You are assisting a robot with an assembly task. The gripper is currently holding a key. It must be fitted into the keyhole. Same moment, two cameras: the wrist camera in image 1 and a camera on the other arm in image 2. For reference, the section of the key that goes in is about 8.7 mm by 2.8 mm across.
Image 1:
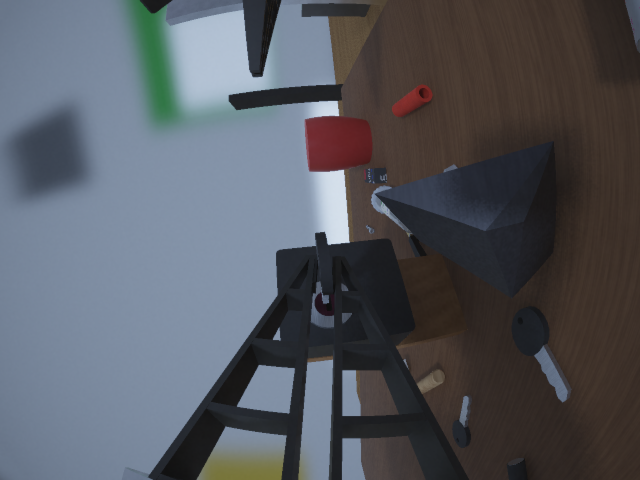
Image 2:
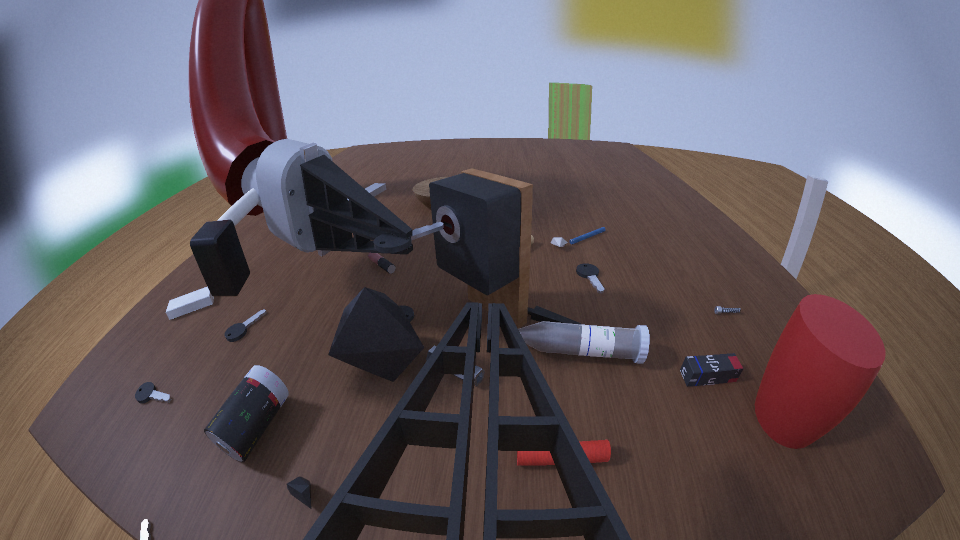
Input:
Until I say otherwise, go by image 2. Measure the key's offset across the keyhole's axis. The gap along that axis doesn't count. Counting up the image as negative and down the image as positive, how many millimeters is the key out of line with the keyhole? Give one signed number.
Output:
-1.6 mm
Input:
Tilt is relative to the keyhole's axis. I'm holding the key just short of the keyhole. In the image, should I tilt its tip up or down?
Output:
Up
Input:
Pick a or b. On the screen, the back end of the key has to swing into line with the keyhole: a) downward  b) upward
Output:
a
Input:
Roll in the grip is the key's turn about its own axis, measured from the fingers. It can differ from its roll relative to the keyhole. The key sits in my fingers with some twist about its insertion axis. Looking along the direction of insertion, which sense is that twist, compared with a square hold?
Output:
Counterclockwise
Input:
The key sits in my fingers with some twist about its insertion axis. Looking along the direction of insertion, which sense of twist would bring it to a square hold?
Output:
Clockwise
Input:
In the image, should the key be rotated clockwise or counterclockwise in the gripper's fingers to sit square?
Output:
clockwise
